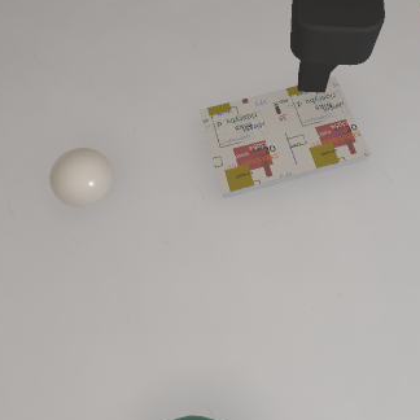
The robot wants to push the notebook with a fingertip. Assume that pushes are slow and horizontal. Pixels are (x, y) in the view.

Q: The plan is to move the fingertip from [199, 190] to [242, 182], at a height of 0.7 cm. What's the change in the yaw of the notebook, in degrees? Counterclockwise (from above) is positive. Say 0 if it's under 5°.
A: 12
